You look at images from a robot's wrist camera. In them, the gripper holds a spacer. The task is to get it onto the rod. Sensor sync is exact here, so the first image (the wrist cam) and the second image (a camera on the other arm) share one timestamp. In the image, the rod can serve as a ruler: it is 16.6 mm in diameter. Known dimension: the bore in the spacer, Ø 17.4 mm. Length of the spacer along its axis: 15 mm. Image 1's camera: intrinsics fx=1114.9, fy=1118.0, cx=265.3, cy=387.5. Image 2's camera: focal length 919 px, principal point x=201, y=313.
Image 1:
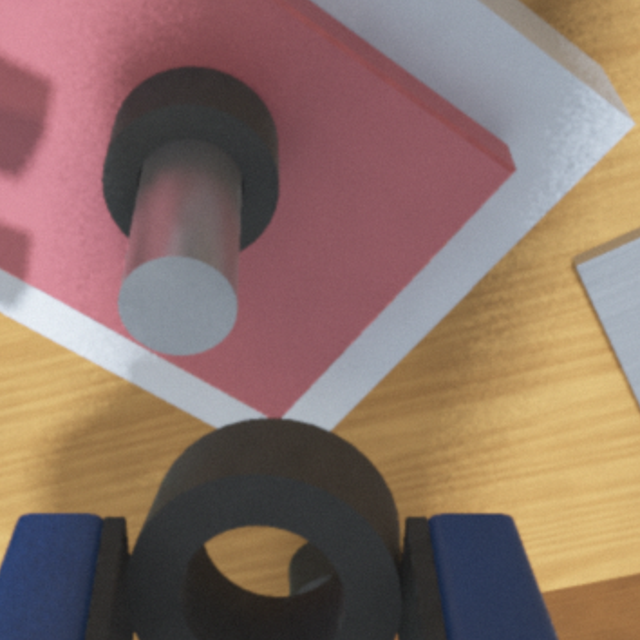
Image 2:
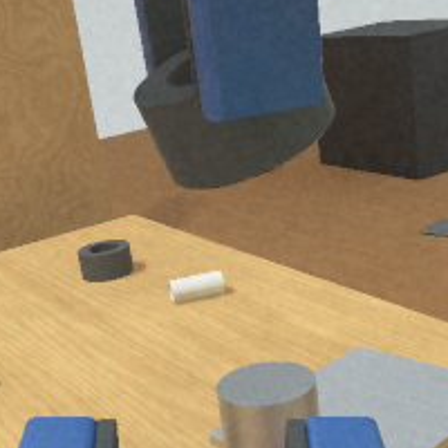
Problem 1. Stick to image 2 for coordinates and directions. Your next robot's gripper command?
Swing the spacer's rear end 15° right and 10° away from the camera, pivoting on its leading end. Move the spacer 2.8 mm left and 14.6 mm towards the camera. Then guide it straight on.
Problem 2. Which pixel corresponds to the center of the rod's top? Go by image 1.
x=177, y=307
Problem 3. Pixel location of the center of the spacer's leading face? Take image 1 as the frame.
x=275, y=531
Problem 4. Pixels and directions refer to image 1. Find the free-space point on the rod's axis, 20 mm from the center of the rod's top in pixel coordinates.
x=167, y=398
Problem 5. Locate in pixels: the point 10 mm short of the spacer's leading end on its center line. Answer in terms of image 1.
x=266, y=575
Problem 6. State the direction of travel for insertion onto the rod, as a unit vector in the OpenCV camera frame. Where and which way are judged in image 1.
[0.00, -0.62, 0.78]
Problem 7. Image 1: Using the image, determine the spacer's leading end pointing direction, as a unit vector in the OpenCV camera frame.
[0.10, -0.36, 0.93]
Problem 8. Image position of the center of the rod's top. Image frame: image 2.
x=265, y=382
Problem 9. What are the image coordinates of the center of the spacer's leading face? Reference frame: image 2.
x=252, y=142
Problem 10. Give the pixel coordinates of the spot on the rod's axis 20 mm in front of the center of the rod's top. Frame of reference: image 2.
x=250, y=268
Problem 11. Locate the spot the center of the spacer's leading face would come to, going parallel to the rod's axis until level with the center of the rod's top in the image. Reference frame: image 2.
x=277, y=345
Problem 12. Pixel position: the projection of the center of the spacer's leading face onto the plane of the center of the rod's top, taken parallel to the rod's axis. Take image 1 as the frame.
x=273, y=344
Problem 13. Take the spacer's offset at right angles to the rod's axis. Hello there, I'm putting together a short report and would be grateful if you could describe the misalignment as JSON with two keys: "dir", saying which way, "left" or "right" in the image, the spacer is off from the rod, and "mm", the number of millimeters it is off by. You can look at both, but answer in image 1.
{"dir": "right", "mm": 13.8}
